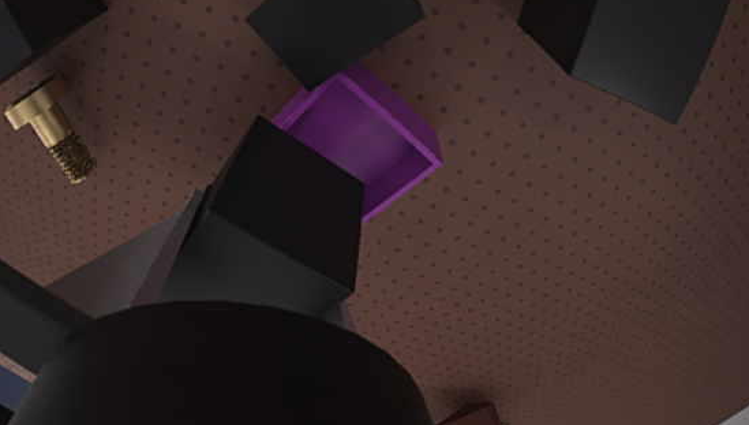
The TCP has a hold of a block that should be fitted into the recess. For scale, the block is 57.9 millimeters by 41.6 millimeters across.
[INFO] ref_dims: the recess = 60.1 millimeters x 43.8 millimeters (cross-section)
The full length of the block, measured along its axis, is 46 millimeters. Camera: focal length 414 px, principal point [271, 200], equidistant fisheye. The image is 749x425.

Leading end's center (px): [268, 202]
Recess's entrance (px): [327, 176]
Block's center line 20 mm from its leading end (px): [255, 241]
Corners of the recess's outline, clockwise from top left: [336, 78], [433, 164], [319, 249], [232, 187]
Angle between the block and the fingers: 23.1°
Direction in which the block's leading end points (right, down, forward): [0.22, -0.63, 0.74]
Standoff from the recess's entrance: 6.5 mm
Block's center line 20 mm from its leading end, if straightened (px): [255, 241]
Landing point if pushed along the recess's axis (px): [272, 190]
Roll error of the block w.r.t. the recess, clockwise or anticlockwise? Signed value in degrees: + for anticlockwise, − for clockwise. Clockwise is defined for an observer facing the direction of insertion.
+5.5
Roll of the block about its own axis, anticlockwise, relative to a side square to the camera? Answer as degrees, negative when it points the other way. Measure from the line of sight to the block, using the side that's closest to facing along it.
-15.6
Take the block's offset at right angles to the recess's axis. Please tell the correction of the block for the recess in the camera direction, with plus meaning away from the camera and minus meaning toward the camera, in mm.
-13.3 mm
